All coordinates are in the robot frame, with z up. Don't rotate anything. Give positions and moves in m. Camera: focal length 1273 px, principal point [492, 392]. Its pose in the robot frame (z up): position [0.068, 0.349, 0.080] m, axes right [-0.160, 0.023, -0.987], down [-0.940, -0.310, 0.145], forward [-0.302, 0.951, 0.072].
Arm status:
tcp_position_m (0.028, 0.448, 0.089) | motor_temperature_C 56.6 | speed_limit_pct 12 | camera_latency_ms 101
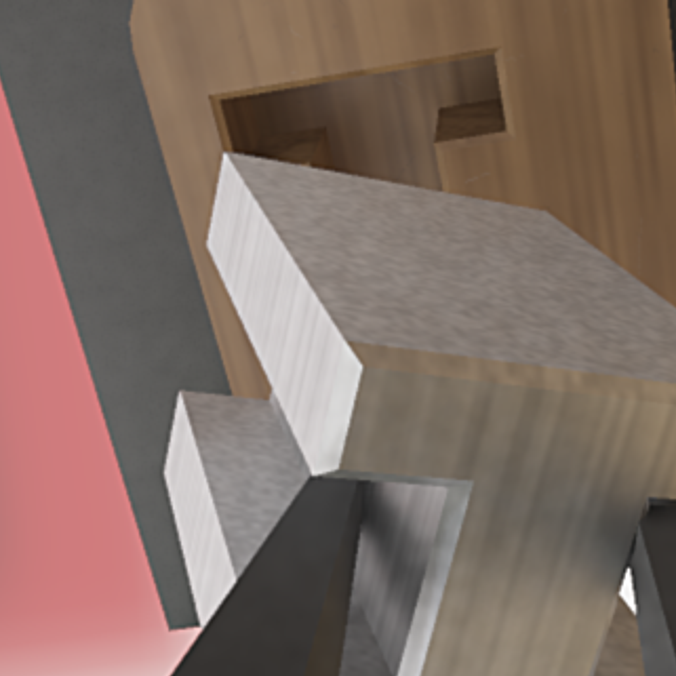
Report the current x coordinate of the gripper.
0.028

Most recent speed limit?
12%

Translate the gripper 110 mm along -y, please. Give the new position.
(0.028, 0.338, 0.089)
